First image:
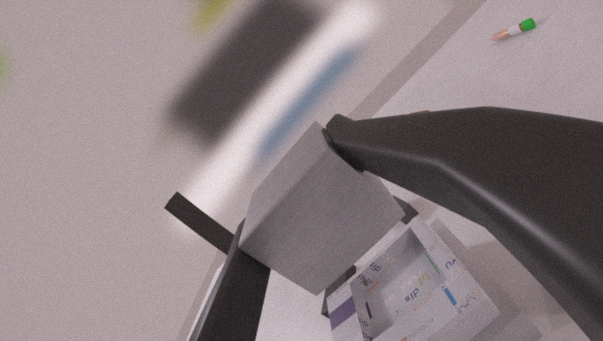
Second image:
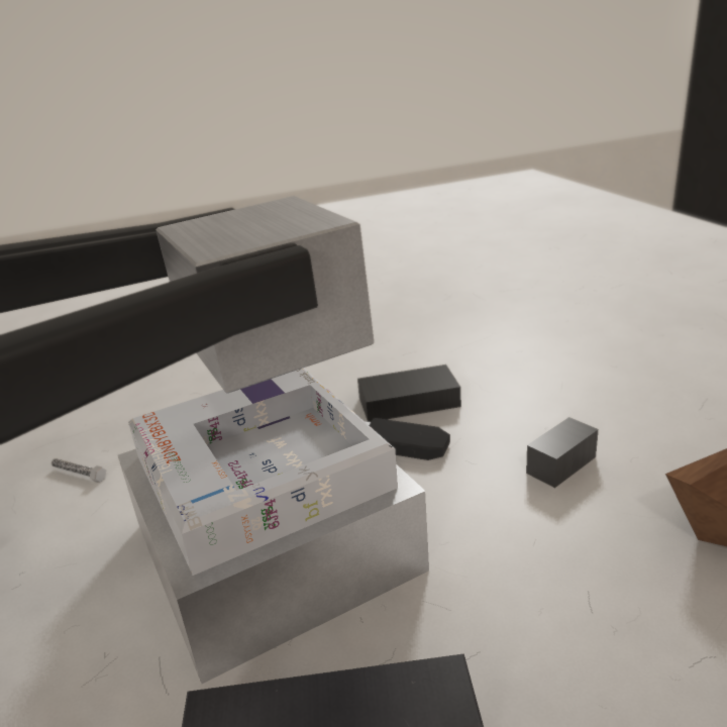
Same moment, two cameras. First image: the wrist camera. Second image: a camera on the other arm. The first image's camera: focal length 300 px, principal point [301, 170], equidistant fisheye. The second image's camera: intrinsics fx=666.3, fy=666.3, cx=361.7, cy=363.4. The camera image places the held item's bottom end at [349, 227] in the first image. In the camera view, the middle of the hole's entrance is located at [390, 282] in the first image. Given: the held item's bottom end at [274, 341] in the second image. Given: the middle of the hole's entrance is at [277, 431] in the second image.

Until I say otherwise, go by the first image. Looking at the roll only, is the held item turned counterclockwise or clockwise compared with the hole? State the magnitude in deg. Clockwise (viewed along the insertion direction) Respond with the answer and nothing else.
clockwise, 1 degree
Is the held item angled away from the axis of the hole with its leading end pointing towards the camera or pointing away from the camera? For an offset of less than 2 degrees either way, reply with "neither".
neither
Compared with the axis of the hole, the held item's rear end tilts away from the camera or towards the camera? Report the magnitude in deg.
towards, 1 degree
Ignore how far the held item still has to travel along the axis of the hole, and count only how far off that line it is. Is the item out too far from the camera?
No
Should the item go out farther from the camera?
Yes
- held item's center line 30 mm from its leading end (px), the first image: [292, 184]
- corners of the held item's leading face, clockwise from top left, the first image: [372, 171], [404, 215], [318, 294], [311, 235]
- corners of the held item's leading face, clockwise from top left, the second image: [187, 339], [311, 301], [371, 345], [228, 393]
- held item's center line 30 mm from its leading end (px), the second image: [256, 245]
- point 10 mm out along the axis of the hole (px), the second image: [273, 405]
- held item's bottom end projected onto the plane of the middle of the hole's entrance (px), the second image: [290, 441]
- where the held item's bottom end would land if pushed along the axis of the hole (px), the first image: [403, 269]
